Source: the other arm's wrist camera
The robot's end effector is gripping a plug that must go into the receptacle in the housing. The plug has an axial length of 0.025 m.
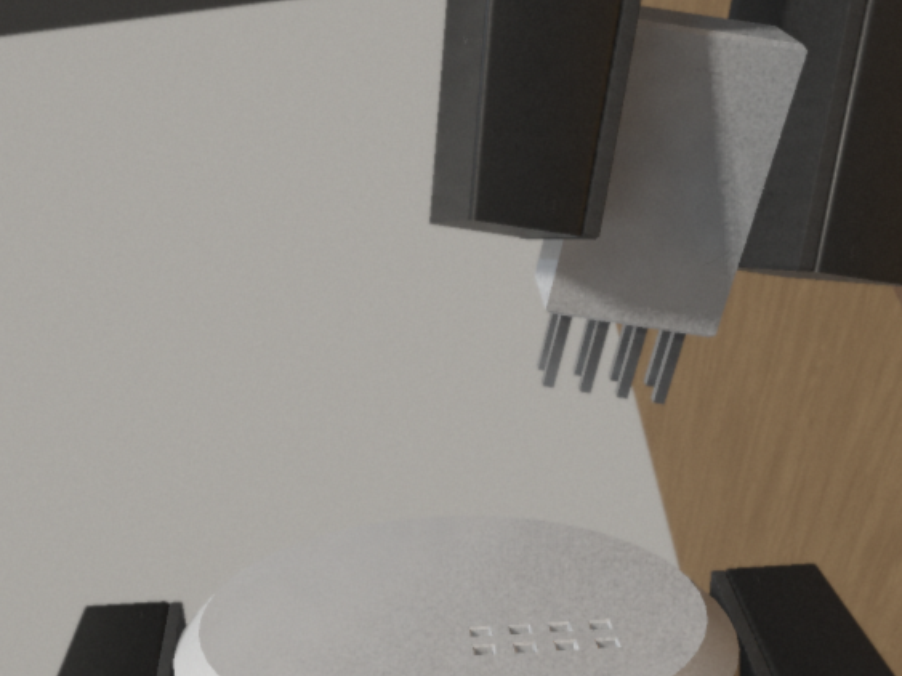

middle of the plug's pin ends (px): [599, 384]
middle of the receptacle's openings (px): [542, 636]
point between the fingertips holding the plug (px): [646, 252]
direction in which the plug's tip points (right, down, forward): [-0.14, 0.88, 0.45]

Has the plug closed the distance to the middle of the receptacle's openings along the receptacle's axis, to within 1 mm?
no
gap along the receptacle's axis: 13.1 mm
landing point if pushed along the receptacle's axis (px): [604, 560]
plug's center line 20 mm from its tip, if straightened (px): [591, 88]

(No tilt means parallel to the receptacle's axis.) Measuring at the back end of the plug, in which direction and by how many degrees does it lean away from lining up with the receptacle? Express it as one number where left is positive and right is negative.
-15°

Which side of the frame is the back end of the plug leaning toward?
Right

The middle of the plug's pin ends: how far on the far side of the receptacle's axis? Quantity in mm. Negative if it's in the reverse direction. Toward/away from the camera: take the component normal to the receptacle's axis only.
12.2

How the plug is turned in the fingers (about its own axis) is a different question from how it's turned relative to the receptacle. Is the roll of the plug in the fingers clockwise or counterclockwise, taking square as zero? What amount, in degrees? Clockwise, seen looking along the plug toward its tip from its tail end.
0 degrees

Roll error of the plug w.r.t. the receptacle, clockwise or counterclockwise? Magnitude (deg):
0 degrees

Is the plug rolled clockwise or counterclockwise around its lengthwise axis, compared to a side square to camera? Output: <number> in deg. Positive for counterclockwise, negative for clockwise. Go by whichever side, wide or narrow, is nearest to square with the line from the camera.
16

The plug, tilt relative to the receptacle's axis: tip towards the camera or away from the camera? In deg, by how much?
away, 10 degrees

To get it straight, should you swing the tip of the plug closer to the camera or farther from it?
closer

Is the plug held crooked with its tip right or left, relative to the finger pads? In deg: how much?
0 degrees
